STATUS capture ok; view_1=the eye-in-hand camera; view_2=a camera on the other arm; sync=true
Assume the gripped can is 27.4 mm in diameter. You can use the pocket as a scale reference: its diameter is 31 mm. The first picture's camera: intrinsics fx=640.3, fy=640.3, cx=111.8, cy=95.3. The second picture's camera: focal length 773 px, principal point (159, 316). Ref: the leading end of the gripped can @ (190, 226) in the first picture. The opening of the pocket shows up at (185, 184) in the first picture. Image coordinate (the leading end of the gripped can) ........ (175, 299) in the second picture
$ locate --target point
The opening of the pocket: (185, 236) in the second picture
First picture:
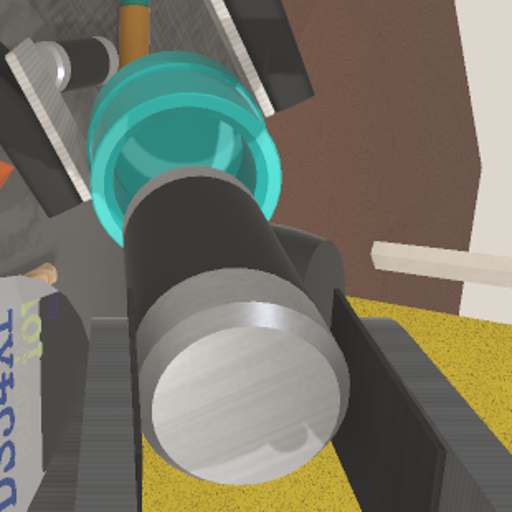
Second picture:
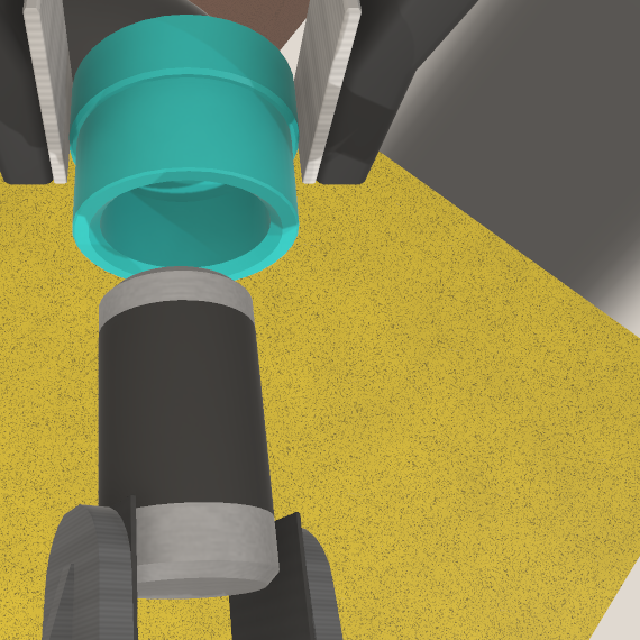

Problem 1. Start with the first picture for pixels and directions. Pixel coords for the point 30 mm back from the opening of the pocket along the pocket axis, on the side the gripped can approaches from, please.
(205, 261)

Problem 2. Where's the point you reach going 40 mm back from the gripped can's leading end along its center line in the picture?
(230, 358)

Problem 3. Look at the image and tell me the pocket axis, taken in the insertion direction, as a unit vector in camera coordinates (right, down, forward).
[0.00, -0.29, 0.96]

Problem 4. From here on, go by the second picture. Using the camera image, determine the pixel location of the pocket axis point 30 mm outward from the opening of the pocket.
(187, 393)

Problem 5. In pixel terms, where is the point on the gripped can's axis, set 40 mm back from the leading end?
(186, 525)

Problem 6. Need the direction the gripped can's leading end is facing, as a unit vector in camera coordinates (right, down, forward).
[-0.04, -0.89, 0.45]

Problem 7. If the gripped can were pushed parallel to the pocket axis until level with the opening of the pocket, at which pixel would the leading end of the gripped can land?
(174, 246)

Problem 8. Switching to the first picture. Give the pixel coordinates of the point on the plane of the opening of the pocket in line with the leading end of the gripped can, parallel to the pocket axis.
(184, 201)

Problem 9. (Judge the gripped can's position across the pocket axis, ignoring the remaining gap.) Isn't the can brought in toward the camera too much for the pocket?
No

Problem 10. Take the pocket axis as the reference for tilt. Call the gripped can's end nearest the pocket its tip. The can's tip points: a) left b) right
a

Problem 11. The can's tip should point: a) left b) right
b

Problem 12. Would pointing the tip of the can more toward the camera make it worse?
No

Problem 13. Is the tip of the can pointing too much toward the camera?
No
